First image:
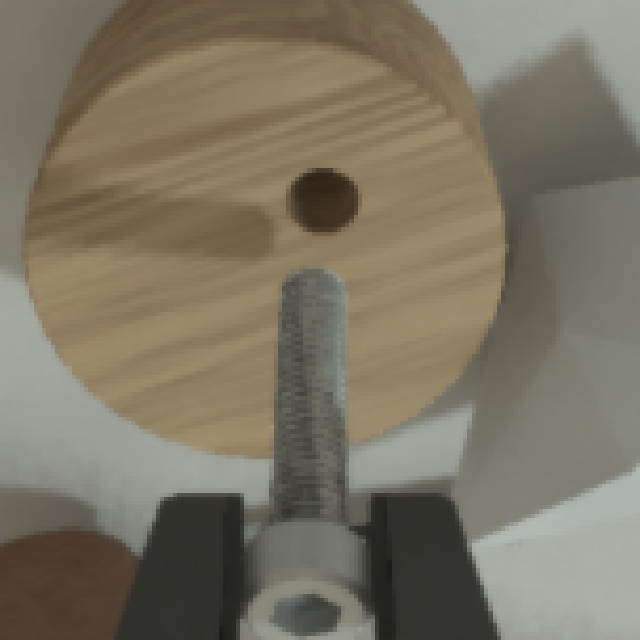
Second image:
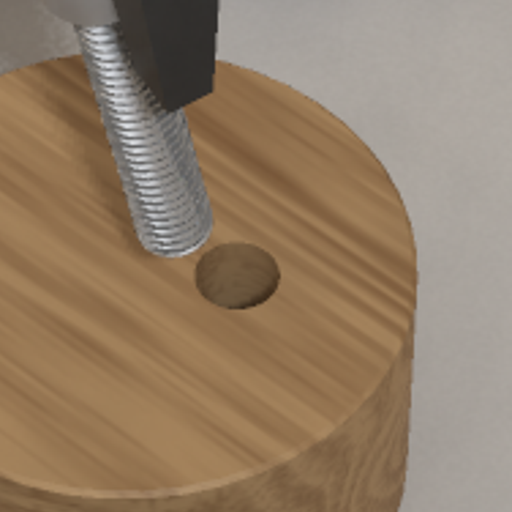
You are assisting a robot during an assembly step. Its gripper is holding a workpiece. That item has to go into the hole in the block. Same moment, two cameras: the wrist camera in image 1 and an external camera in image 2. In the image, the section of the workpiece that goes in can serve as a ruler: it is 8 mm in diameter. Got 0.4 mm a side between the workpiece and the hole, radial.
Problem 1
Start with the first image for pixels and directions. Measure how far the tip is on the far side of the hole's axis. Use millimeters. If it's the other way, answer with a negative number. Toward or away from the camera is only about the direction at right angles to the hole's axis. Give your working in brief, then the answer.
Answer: The first image: tip at (313, 291), hole at (322, 201)
The second image: tip at (175, 227), hole at (237, 275)
Let g be the gap along the axis, d the offset away from the first image's camera, and s the offset to the right in the first image
s ≈ -1.3 mm
In the first image it looks 10.2 mm out along the axis: 0.46 g + 0.89 d + 0.01 s = 10.2
In the second image it looks 4.7 mm out along the axis: 0.63 g - 0.39 d - 0.66 s = 4.7
Solving: g = 10.0 mm, d = 6.3 mm
=> 6.3
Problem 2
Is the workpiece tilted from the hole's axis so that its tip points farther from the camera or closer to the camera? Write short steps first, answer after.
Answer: If it were straight, the workpiece would be seen about 30° from end-on
It's seen about 40° from end-on
Its tail end leans 40 - 30 = 10° farther from the camera, so its tip points closer to the camera
=> closer
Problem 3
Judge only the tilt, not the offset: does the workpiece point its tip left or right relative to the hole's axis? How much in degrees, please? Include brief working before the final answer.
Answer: Tip at (313, 291)
30 mm back along its center line: (309, 486)
If it were straight, that would be at (316, 446)
The difference has a component of 7.9 px left
At about 10.1 px/mm, that's 7.9 / 10.1 = 0.8 mm
Its tail end leans asin(0.8 / 30) = 2° that way, so its tip points right
=> right, 2 deg
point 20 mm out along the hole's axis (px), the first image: (325, 287)
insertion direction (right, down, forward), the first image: [0.00, -0.55, 0.84]
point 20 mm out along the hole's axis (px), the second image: (238, 144)
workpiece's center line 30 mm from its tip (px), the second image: (121, 39)
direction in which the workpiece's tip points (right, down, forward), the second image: [0.16, 0.64, 0.75]
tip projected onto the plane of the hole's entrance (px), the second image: (176, 291)
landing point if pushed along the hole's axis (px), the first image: (313, 249)
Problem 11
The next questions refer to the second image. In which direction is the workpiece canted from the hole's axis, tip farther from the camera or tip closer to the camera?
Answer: farther
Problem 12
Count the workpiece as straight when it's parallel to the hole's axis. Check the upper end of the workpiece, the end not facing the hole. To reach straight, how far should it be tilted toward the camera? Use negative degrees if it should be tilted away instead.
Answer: -4°
